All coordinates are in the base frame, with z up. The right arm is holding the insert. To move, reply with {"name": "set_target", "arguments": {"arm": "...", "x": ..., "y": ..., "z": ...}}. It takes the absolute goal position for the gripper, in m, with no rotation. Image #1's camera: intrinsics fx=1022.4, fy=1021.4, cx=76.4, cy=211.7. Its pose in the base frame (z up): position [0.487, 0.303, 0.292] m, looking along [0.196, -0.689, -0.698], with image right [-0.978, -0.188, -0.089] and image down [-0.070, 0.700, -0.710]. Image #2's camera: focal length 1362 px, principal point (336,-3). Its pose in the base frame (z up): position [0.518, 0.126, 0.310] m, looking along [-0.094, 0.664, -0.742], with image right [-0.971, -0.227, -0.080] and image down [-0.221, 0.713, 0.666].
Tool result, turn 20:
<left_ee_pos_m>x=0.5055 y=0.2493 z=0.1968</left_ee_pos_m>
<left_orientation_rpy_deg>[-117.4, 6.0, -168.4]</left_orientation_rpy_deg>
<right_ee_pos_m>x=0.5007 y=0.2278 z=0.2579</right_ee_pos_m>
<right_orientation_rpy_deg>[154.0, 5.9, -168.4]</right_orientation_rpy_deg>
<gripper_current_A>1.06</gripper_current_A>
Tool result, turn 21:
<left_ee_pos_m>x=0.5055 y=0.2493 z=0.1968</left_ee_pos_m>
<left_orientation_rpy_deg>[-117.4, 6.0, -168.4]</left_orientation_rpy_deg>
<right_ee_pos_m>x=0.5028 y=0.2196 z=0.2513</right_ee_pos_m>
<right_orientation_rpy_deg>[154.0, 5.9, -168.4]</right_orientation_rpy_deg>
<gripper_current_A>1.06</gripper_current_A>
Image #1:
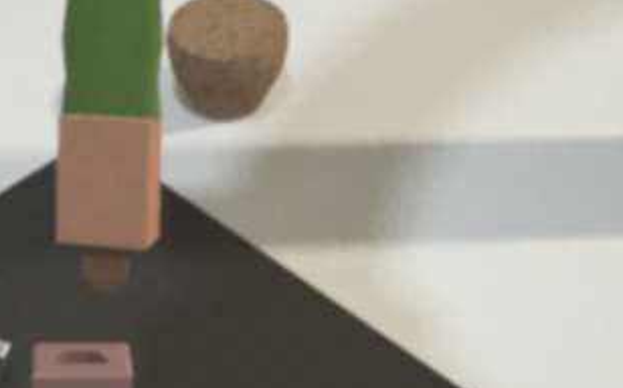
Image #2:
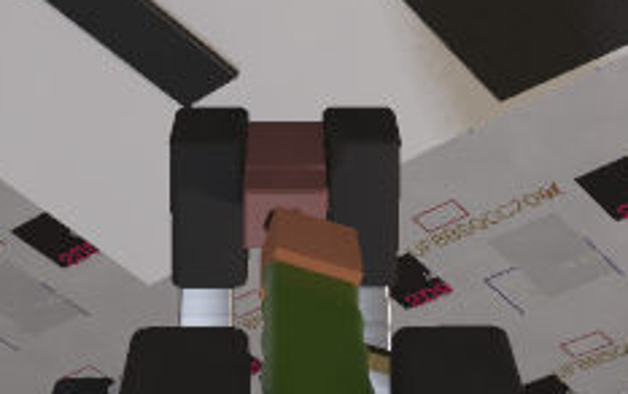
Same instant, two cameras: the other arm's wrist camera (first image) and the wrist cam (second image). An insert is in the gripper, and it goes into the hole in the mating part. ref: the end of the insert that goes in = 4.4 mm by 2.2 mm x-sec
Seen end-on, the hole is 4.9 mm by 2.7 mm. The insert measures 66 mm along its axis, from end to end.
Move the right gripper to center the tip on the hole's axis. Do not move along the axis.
{"name": "set_target", "arguments": {"arm": "right", "x": 0.5046, "y": 0.2220, "z": 0.2526}}
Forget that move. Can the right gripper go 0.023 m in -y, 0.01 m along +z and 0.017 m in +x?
{"name": "set_target", "arguments": {"arm": "right", "x": 0.5198, "y": 0.1966, "z": 0.2613}}
